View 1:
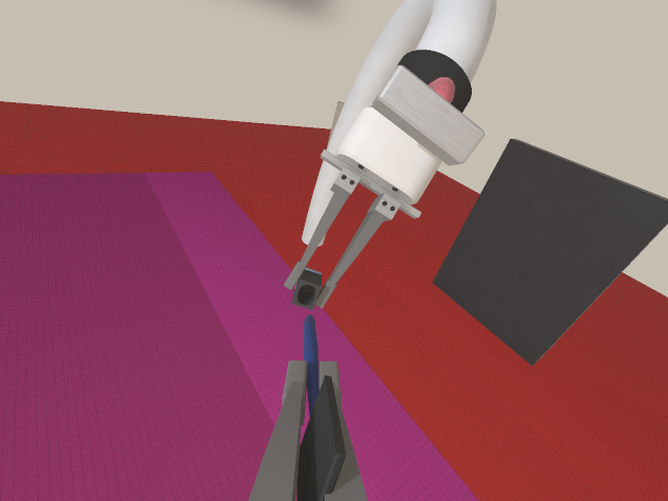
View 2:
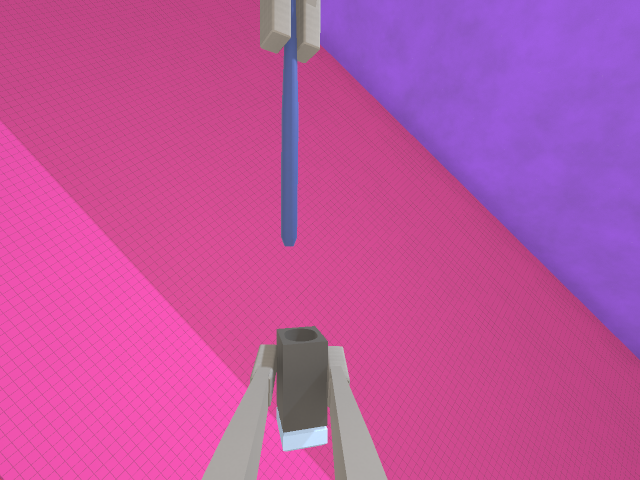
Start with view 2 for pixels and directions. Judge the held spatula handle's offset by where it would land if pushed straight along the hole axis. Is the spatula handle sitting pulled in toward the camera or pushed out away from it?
Pushed out away from the camera, 2.7 mm.
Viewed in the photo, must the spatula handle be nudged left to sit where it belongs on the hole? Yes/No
No
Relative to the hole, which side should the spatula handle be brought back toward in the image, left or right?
Right
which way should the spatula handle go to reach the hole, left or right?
right
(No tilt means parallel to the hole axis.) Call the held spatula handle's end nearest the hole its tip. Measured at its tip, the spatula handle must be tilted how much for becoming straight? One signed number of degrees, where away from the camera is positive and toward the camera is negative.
-7°
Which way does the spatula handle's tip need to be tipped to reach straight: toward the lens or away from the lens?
Toward the lens, by 7°.
